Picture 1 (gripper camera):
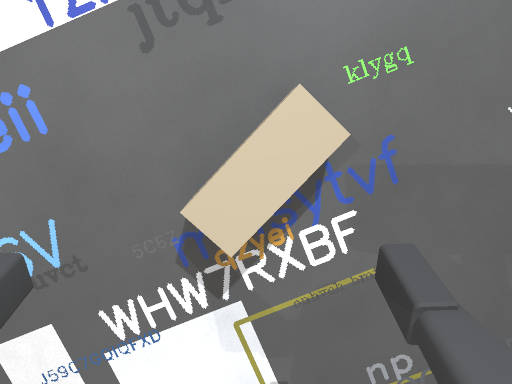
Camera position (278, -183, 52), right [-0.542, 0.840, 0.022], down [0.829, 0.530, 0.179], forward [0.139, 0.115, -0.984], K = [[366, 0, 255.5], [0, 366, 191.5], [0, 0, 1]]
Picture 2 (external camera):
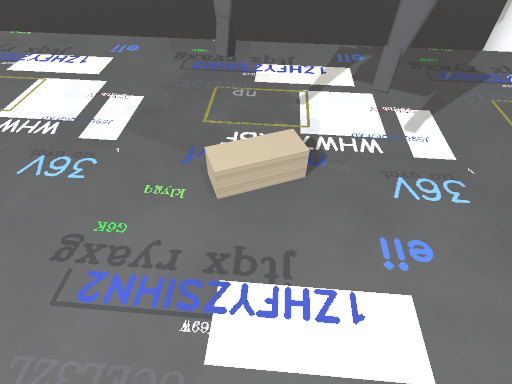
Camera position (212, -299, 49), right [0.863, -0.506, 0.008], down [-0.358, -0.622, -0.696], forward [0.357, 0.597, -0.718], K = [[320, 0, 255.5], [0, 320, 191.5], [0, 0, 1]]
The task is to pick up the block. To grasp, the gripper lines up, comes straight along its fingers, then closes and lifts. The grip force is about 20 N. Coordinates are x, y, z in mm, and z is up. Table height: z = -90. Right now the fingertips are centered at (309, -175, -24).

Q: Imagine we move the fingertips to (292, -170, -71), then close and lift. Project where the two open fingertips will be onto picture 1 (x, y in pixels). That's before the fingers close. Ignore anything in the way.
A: (148, 182) and (370, 178)

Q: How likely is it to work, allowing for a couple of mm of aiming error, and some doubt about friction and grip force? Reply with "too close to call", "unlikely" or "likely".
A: too close to call
